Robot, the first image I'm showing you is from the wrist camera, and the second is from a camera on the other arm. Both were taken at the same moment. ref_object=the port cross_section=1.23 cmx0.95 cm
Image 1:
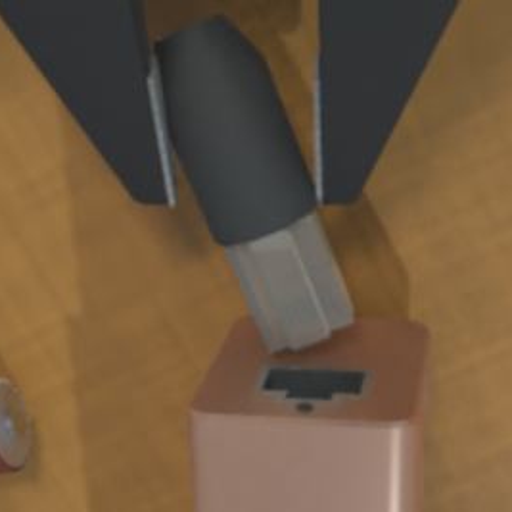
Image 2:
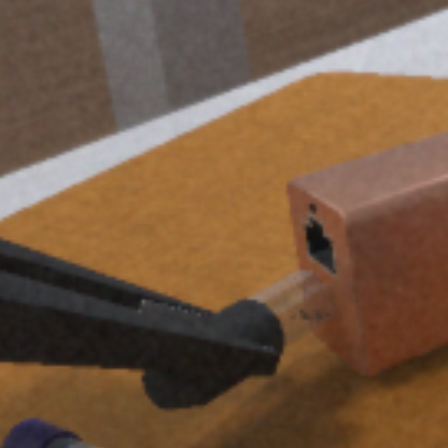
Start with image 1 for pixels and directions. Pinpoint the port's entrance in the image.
(314, 381)
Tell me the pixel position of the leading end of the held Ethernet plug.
(312, 331)
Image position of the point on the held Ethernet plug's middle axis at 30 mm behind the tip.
(219, 105)
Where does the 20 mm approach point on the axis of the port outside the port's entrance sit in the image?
(312, 222)
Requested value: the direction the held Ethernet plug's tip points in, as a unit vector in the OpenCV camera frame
[0.35, 0.83, 0.44]
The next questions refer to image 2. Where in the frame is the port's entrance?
(319, 247)
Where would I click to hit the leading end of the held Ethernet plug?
(314, 295)
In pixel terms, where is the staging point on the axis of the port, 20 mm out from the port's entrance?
(226, 279)
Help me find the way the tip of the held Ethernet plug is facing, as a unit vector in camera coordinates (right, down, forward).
[0.58, -0.27, 0.77]
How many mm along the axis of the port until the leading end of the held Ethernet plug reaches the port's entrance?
3 mm
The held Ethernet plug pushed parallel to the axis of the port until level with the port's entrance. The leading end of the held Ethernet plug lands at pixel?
(328, 290)
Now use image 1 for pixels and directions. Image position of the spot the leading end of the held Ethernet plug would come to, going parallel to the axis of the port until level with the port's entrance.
(313, 354)
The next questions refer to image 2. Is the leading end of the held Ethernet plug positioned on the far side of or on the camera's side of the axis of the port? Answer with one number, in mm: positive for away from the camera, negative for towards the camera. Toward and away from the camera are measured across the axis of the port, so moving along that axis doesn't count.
3
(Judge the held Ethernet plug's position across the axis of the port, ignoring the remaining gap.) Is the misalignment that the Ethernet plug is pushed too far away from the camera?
Yes
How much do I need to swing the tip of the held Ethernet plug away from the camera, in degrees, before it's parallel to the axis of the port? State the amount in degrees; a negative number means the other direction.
-19.4
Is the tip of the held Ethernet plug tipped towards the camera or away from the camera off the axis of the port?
Away
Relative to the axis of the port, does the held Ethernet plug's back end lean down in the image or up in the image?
Down
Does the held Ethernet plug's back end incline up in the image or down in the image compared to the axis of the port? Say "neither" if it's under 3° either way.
Down
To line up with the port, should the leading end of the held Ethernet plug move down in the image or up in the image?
Up
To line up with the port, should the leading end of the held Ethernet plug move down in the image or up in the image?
Up
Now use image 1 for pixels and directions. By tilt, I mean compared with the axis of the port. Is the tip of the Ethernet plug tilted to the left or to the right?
The tip is tilted to the right.
